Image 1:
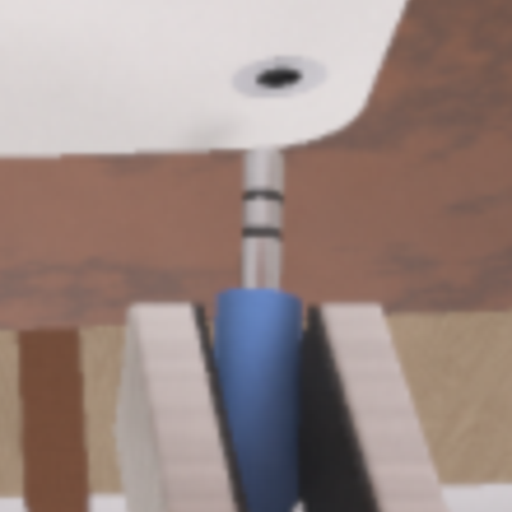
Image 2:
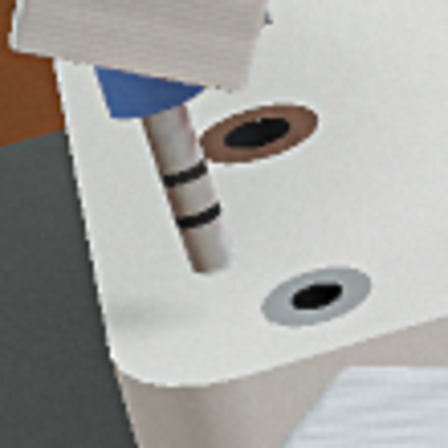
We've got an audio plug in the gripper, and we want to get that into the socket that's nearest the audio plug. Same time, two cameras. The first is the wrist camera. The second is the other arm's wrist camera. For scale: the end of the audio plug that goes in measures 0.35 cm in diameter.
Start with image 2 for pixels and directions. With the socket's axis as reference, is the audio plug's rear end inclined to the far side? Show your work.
If it were straight, the audio plug would be seen about 63° from end-on
It's seen about 71° from end-on
Its rear end leans 71 - 63 = 8° to the far side, so its leading end points to the near side
So: Yes
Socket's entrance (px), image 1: (279, 77)
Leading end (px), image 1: (264, 151)
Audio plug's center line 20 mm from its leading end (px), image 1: (256, 367)
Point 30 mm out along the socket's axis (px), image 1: (320, 410)
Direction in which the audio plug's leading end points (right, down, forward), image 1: [0.13, -0.90, 0.41]
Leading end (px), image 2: (216, 269)
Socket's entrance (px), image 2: (316, 296)
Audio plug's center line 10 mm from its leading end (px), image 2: (175, 148)
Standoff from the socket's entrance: 4.2 mm
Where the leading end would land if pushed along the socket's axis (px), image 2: (229, 316)
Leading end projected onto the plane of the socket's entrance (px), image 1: (260, 109)
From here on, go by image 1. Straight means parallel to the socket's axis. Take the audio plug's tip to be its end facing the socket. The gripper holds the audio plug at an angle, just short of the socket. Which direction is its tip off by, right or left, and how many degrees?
Right, 8 degrees
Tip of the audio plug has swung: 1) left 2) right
2
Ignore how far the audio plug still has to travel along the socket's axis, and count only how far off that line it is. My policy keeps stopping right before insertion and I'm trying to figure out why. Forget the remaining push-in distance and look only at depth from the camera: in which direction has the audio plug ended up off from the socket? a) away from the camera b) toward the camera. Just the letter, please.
a
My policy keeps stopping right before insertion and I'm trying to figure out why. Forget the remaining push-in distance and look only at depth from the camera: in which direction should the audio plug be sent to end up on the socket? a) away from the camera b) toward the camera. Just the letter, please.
b
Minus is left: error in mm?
-2.0 mm
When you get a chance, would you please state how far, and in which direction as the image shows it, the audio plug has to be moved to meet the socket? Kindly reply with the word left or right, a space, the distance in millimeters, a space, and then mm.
right 2.0 mm
